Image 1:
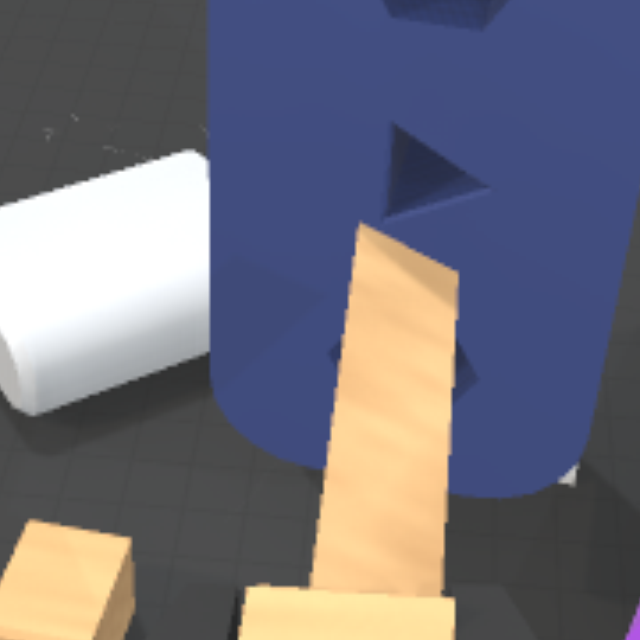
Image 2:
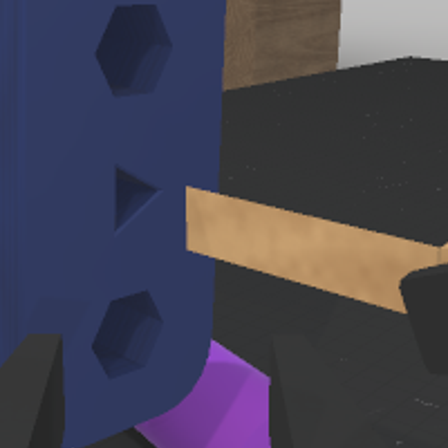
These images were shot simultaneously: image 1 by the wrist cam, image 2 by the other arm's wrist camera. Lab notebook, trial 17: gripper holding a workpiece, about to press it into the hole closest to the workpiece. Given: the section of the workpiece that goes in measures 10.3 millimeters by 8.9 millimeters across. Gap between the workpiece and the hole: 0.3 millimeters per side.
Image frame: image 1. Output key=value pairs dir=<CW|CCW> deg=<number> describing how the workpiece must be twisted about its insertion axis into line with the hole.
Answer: dir=CW deg=3.6

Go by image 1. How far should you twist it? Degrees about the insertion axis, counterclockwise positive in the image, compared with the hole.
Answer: -3.6

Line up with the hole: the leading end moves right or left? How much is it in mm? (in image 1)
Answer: 0 mm

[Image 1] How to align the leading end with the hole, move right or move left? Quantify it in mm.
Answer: 0 mm

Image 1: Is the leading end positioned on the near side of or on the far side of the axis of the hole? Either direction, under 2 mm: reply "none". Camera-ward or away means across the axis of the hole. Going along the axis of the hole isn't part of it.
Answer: none

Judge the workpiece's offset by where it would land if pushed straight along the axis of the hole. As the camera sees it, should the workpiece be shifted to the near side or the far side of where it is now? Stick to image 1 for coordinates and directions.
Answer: the far side

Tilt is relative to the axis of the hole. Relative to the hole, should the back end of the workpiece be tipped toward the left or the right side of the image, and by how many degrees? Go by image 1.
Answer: Toward the left side, 6.4 degrees

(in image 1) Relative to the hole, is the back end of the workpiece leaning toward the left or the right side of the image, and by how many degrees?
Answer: Toward the right side, 6.4 degrees

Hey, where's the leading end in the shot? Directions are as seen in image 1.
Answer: (392, 269)

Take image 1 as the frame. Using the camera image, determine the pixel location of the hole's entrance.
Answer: (421, 179)

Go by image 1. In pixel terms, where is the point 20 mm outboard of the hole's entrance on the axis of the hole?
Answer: (384, 306)

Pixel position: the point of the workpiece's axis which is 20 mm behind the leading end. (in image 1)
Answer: (376, 422)

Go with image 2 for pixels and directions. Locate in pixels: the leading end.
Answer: (198, 213)

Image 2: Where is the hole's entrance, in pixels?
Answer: (131, 197)

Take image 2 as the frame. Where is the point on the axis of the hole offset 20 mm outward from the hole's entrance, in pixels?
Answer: (217, 225)

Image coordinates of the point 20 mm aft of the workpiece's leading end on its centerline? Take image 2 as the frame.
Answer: (307, 241)

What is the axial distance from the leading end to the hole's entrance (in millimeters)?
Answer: 16

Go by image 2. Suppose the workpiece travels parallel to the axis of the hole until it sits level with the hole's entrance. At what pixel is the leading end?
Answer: (131, 191)

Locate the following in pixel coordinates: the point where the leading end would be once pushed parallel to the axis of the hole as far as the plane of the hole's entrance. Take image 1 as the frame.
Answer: (421, 171)

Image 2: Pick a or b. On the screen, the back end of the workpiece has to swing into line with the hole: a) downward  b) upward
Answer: a

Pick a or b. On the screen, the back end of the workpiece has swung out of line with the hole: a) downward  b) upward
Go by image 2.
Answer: b
